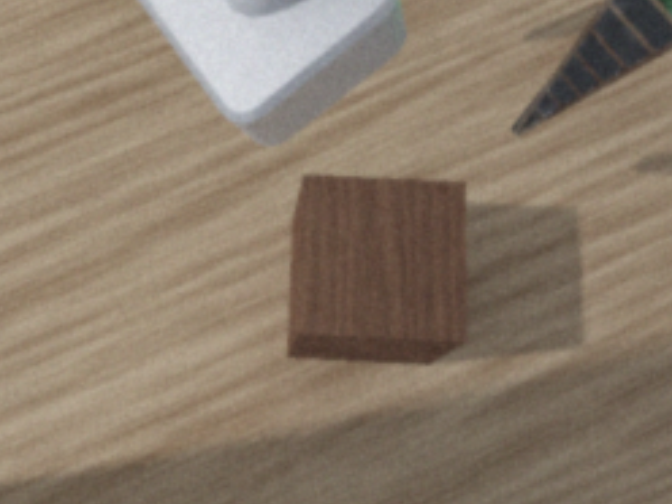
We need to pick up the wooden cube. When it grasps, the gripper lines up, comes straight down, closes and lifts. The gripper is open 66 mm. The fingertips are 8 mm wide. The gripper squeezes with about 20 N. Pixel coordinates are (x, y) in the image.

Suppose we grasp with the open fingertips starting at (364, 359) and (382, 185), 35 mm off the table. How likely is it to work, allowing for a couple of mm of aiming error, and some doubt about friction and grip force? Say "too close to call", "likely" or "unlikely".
likely
